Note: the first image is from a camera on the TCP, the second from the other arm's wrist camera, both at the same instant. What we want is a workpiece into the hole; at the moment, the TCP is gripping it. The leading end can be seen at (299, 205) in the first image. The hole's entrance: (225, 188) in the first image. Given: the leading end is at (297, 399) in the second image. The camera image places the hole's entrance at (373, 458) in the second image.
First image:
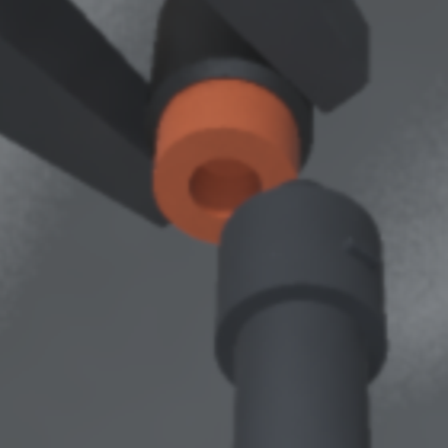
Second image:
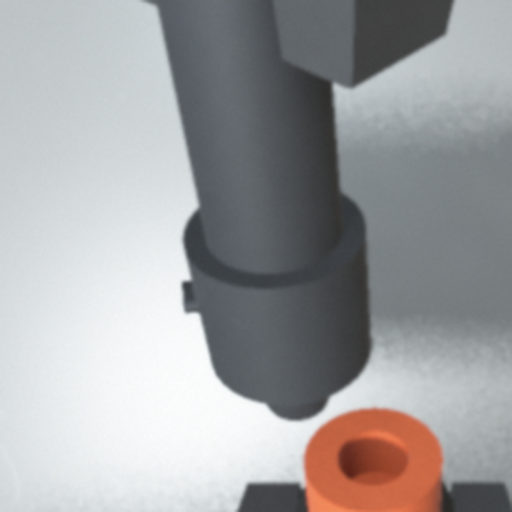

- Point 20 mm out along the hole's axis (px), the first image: (216, 334)
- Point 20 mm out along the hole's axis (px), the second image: (367, 297)
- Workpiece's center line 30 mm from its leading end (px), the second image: (255, 93)
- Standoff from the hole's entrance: 5.6 mm
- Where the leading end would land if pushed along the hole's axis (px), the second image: (302, 438)
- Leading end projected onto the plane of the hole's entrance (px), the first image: (300, 167)
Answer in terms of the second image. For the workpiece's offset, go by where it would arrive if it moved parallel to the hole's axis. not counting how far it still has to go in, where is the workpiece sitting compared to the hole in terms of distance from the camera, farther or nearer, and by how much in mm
farther, 3.4 mm
